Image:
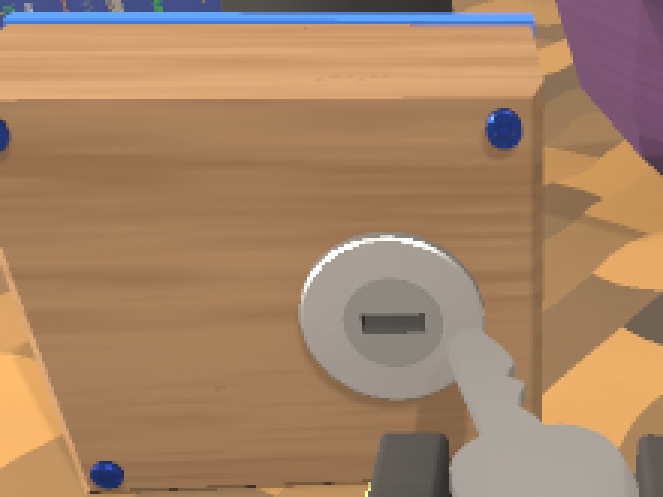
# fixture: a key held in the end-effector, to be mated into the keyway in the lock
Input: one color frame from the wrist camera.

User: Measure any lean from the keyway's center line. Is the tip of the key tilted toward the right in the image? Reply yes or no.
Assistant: no

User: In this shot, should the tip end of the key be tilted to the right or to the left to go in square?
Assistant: It should be tilted to the right.

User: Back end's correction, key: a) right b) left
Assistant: b

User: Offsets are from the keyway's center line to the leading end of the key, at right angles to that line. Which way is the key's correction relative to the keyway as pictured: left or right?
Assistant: Left

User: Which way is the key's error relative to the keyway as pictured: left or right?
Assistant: Right

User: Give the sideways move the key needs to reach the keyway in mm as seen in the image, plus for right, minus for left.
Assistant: -11.5 mm
